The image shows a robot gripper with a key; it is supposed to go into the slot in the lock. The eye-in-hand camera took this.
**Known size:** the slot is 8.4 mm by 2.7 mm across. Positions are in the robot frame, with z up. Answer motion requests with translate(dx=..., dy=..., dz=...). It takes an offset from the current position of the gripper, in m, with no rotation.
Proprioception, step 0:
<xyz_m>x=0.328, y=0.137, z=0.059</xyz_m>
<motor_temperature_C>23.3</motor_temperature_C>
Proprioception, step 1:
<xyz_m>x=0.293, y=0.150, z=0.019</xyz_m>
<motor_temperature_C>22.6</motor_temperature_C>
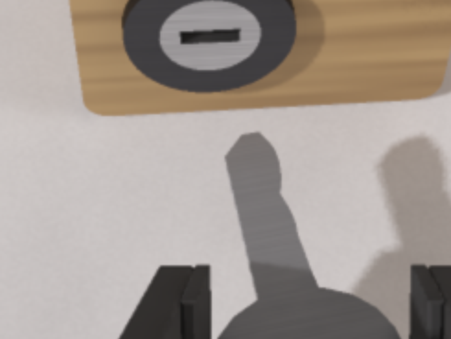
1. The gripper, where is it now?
x=0.293, y=0.150, z=0.019
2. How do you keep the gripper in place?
translate(dx=0.000, dy=0.000, dz=0.000)
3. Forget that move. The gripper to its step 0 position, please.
translate(dx=0.035, dy=-0.013, dz=0.040)
